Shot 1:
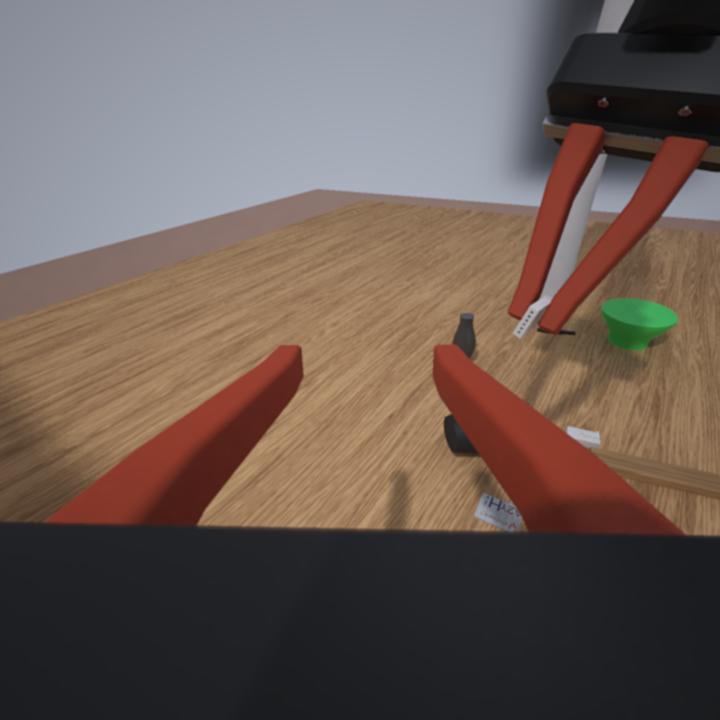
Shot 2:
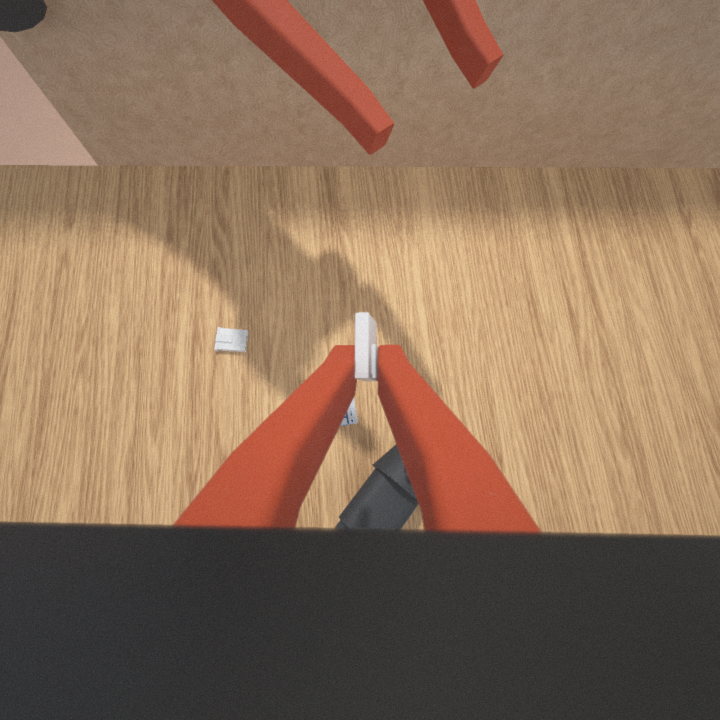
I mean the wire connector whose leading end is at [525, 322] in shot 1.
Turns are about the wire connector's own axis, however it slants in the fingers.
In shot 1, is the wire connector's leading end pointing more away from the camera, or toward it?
toward
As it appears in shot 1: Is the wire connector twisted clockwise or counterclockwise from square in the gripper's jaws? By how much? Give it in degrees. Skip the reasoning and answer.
10° clockwise
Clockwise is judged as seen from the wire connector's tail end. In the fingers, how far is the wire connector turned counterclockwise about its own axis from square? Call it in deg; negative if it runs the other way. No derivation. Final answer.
+10
